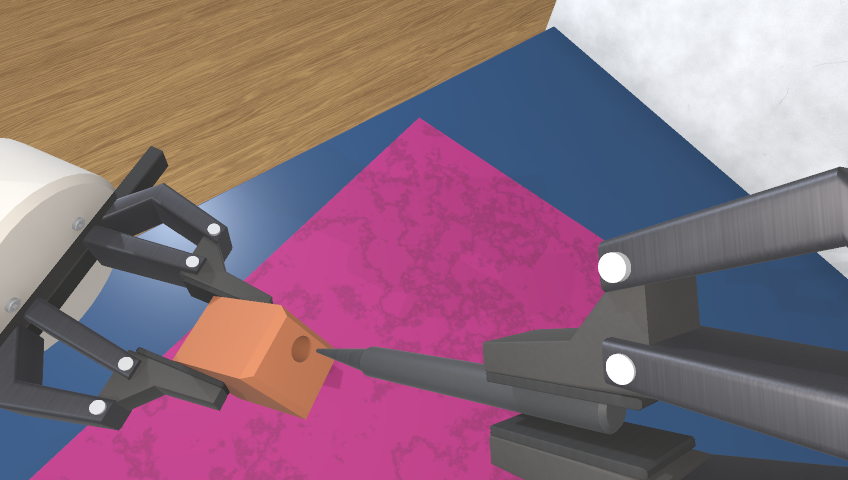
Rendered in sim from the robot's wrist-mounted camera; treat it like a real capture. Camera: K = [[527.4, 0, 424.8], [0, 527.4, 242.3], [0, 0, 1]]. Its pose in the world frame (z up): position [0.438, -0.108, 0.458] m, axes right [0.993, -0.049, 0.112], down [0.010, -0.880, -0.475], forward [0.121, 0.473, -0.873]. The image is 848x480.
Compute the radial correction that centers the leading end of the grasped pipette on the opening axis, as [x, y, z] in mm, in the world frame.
[-1.1, -0.6, 1.0]
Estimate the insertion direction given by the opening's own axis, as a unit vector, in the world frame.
[-0.74, 0.33, -0.59]
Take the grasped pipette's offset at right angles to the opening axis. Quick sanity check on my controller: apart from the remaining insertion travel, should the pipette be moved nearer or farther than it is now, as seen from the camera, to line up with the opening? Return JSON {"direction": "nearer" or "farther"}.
{"direction": "nearer"}
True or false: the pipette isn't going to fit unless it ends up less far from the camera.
True
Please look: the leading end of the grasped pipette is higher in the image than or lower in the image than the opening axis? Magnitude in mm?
0.5 mm higher
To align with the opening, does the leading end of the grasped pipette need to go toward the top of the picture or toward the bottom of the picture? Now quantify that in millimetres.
0.5 mm down
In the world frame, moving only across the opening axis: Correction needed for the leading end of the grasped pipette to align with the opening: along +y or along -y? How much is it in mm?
0.6 mm -y
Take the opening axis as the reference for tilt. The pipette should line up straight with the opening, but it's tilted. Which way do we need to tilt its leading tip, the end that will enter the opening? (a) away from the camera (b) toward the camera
b
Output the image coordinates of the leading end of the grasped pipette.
(318, 350)
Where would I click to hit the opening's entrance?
(301, 349)
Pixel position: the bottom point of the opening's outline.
(298, 362)
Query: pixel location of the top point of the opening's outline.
(304, 335)
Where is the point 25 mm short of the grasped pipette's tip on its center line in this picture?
(358, 358)
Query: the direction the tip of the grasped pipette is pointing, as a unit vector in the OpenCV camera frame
[-0.64, 0.06, 0.76]
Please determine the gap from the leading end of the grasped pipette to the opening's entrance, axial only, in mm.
6.3
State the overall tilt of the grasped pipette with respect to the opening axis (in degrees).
15
